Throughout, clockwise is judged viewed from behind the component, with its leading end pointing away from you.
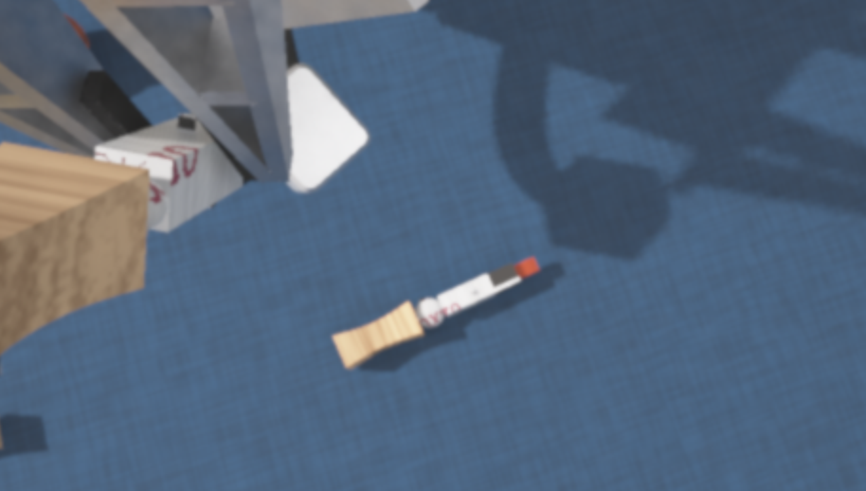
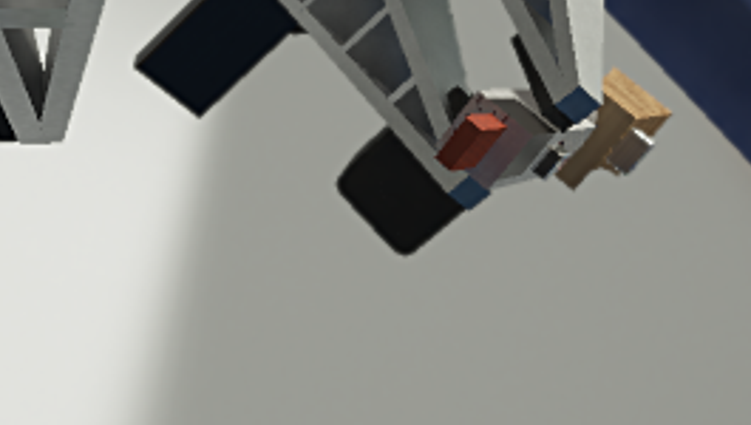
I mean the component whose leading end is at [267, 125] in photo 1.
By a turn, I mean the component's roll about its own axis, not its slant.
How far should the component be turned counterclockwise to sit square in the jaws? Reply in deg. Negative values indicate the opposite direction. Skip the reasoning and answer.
+11.4

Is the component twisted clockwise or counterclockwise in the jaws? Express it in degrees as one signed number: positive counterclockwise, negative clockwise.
-11.4
